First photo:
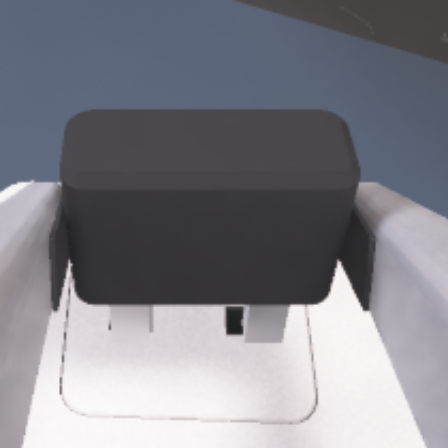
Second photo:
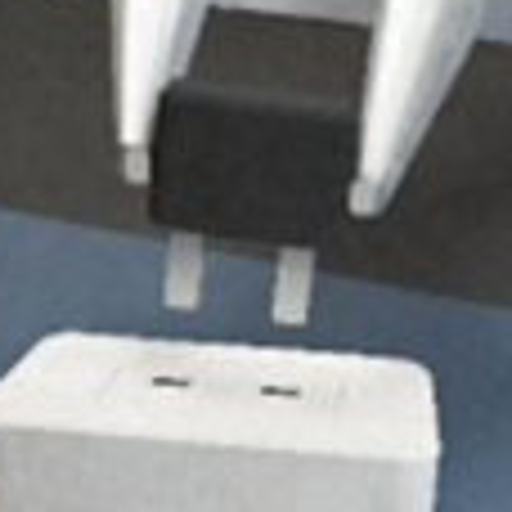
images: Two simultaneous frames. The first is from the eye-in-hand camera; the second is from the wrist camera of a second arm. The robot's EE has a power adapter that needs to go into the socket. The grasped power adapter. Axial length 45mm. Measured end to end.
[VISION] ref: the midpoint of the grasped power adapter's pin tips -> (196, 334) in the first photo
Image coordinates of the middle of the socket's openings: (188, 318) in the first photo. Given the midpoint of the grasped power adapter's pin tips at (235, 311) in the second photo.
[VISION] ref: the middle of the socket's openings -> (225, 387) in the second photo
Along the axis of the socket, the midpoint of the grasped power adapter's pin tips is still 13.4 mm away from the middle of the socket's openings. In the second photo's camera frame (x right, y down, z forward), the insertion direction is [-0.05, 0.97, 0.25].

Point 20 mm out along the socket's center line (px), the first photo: (201, 269)
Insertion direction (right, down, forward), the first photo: [-0.07, 0.62, 0.78]
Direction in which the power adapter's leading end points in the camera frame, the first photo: [0.00, 0.74, 0.67]
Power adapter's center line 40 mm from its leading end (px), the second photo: (257, 119)
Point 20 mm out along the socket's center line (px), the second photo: (230, 289)
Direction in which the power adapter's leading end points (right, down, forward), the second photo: [-0.10, 0.91, 0.41]
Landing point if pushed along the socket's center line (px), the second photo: (231, 375)
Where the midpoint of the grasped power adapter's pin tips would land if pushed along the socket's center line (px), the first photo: (188, 363)
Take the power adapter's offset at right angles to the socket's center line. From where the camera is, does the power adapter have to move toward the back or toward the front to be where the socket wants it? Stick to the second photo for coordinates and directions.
front
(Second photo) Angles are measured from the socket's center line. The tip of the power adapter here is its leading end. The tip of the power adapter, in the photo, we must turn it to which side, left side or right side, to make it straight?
right
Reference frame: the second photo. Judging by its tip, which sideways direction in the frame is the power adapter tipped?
Left
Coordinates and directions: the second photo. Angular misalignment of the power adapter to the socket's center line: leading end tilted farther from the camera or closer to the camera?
Farther
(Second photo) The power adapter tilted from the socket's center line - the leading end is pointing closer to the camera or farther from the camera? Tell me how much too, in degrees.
Farther, 10°
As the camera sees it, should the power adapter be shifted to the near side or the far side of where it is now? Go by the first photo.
the far side
